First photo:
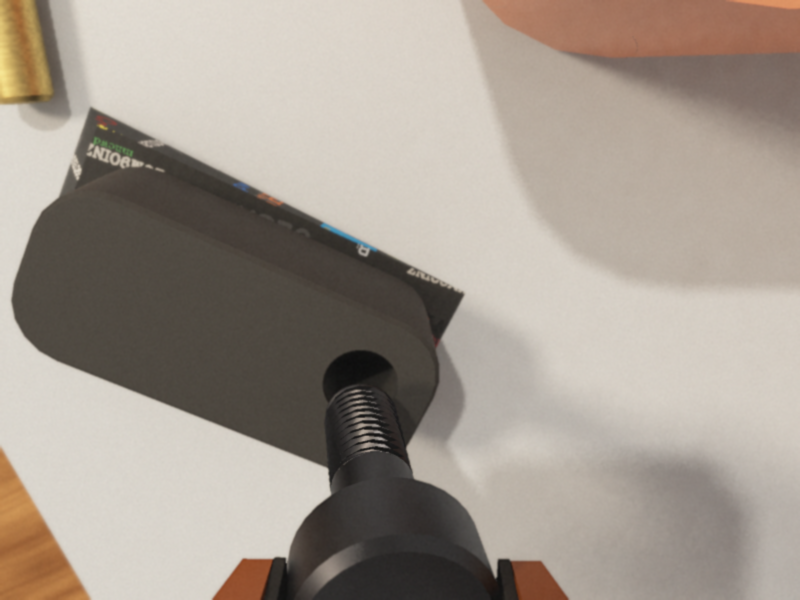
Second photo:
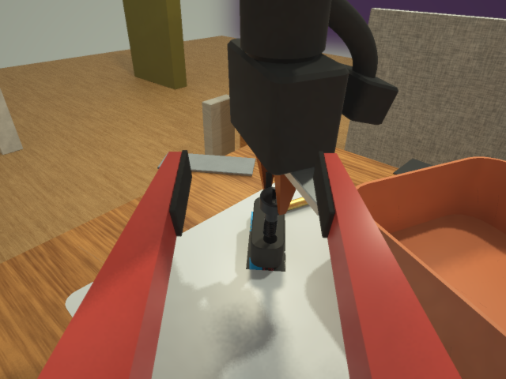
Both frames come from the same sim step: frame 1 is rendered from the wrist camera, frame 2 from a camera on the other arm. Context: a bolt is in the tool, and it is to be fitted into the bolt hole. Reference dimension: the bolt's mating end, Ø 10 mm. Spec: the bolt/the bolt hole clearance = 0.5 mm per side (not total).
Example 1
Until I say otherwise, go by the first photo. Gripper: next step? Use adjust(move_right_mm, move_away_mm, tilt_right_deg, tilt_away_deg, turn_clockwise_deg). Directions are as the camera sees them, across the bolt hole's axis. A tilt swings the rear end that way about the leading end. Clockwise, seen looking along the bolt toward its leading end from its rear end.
adjust(0.0, -1.1, -5, 0, 0)
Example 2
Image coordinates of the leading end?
(360, 414)
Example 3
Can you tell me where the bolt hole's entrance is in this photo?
(360, 385)
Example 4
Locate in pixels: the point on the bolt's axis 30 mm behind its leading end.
(384, 556)
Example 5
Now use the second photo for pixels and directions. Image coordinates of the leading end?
(269, 232)
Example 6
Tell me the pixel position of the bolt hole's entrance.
(270, 238)
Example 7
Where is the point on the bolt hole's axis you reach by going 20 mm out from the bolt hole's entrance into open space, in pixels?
(271, 220)
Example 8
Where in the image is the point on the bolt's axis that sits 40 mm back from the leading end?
(273, 196)
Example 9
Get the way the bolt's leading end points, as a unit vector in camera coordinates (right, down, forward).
[-0.05, 0.71, 0.71]
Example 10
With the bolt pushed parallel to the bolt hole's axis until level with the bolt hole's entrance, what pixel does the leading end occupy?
(268, 238)
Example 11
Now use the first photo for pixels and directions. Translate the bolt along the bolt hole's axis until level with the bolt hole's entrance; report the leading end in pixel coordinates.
(360, 392)
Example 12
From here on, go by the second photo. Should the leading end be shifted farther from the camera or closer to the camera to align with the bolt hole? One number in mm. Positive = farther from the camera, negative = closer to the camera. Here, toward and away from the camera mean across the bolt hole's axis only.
0.5
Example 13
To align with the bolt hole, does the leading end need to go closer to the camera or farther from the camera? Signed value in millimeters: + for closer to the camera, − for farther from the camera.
-0.5
